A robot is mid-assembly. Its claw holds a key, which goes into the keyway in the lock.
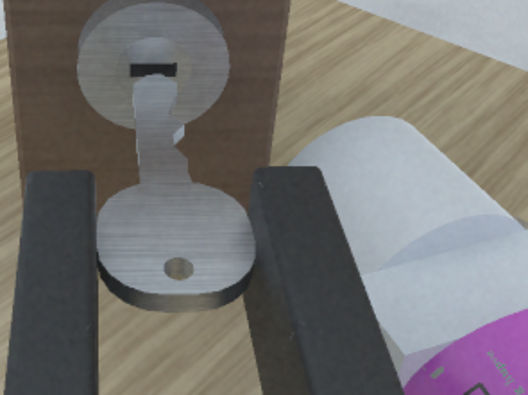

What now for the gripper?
It's lined up and straight, so push it straight in.

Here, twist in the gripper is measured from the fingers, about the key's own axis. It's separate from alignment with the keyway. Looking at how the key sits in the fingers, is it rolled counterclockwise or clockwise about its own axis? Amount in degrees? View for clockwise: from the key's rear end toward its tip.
0°

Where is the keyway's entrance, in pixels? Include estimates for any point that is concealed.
x=153, y=70

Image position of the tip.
x=154, y=80

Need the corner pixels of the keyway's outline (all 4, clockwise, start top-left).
x=129, y=63, x=177, y=62, x=176, y=76, x=129, y=77

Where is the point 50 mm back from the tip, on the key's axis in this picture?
x=180, y=294

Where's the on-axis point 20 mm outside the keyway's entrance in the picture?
x=161, y=136

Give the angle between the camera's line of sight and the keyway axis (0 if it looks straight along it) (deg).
33°

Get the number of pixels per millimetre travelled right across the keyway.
5.4

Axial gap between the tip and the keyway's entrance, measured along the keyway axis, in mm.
3.4 mm

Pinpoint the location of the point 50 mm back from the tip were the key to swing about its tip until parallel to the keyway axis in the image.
x=180, y=294

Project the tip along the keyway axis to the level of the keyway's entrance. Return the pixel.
x=153, y=70
